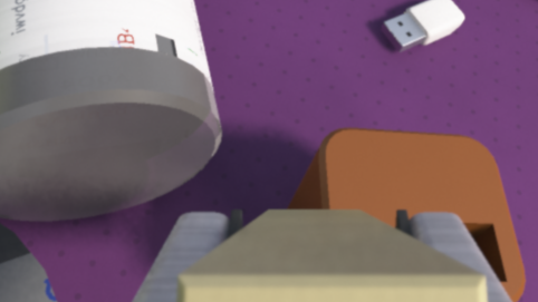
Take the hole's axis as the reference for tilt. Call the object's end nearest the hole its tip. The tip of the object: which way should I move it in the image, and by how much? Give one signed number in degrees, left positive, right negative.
12°
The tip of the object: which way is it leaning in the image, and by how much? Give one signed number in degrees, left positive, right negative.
-12°
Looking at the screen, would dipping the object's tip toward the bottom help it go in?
Yes
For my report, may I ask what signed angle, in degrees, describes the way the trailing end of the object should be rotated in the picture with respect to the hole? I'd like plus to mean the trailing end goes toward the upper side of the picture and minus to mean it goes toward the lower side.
+25°
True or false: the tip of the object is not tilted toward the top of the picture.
False
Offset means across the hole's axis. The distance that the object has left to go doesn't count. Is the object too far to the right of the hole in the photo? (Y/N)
N
